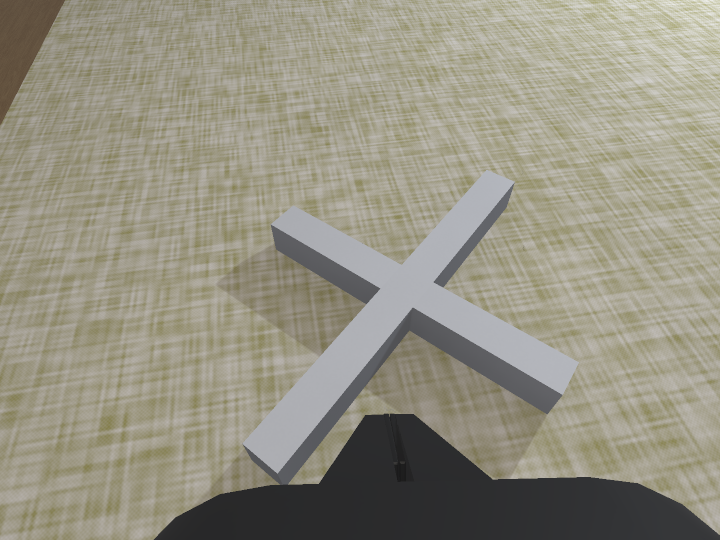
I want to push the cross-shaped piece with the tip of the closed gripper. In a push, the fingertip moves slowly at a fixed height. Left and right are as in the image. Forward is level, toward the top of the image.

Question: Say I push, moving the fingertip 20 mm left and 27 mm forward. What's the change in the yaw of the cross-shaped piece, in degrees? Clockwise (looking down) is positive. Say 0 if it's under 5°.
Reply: 16
